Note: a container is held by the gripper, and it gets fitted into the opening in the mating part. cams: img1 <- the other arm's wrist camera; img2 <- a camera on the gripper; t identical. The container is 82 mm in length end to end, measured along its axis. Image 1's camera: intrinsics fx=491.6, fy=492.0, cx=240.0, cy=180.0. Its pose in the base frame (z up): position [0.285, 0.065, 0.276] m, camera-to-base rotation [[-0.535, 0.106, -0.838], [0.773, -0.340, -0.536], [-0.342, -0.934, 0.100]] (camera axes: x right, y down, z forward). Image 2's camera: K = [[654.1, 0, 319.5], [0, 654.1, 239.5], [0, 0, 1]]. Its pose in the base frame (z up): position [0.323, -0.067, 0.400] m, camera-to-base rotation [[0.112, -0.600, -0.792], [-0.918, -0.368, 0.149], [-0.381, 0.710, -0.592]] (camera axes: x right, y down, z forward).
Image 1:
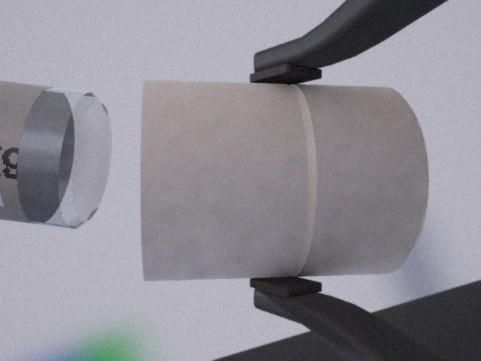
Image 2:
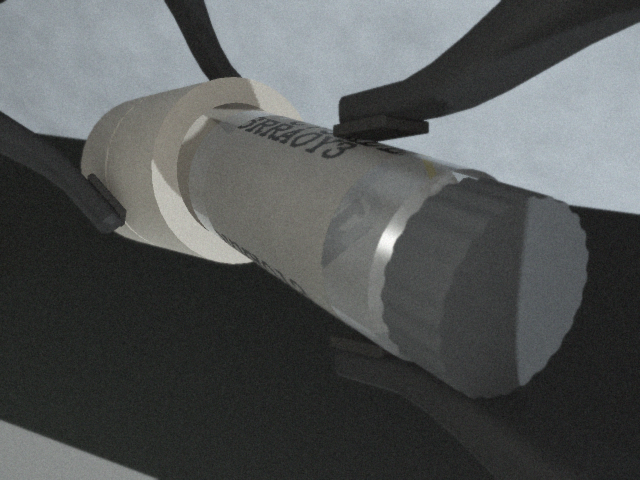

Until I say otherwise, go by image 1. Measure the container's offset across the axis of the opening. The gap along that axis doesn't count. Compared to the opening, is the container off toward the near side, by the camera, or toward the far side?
Toward the near side, 1.4 mm.

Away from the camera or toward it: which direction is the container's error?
Toward the camera.

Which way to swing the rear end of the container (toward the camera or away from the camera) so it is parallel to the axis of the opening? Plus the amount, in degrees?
toward, 9.1°

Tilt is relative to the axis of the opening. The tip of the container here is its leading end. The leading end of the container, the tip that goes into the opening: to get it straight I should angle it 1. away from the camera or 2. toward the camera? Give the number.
1

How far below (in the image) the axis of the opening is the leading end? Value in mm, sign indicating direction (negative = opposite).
-4.3

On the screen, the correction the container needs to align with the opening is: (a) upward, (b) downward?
(b) downward

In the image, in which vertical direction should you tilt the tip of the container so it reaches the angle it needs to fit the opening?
Up

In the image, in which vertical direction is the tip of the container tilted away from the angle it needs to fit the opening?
Down
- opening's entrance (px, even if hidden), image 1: [145, 180]
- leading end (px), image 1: [93, 162]
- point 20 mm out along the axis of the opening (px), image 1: [59, 180]
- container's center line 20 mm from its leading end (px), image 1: [9, 151]
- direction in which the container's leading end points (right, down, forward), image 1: [0.99, 0.13, -0.01]
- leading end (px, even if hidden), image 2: [248, 177]
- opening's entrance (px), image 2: [240, 171]
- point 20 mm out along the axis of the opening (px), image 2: [281, 172]
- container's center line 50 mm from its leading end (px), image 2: [377, 236]
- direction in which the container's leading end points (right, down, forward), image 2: [-0.55, -0.29, 0.79]
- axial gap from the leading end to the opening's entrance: 11.9 mm
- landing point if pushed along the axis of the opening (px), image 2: [225, 176]
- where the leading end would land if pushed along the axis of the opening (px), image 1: [145, 162]

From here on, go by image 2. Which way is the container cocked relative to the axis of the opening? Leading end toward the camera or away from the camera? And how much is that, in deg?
away, 1.0°
